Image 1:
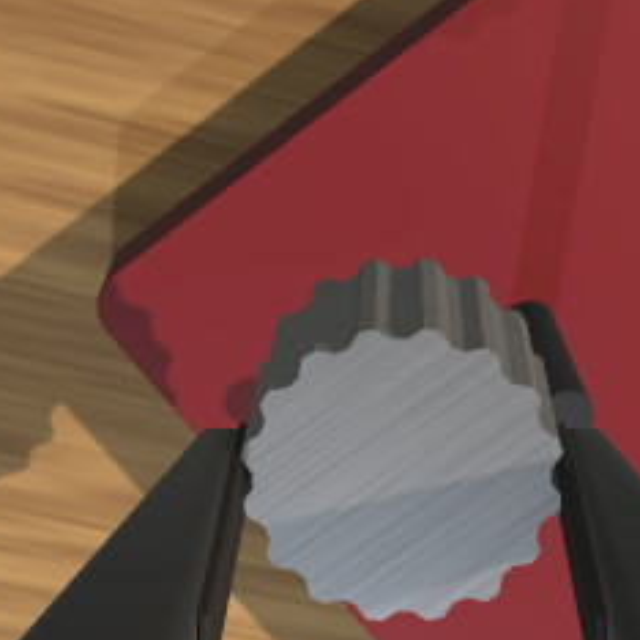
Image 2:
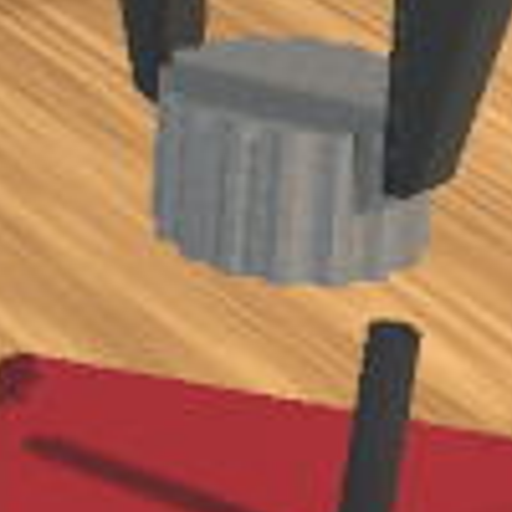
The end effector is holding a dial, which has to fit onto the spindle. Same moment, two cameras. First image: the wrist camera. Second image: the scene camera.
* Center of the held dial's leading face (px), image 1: (402, 393)
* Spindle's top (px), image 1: (568, 415)
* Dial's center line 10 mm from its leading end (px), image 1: (402, 440)
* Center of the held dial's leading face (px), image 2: (288, 230)
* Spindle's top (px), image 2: (394, 330)
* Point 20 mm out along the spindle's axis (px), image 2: (422, 157)
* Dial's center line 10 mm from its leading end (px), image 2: (294, 146)
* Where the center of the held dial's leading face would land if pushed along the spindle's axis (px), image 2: (284, 256)
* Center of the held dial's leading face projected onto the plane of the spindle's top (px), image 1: (400, 381)

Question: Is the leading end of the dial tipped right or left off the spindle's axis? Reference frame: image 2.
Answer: Right

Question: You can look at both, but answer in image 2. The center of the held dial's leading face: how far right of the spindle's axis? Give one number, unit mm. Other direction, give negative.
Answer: -12.6

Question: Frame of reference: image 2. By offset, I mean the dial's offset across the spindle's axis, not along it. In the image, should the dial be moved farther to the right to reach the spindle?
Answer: Yes

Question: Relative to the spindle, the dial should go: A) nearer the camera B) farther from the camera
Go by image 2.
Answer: A

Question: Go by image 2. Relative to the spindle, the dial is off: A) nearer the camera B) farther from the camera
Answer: B
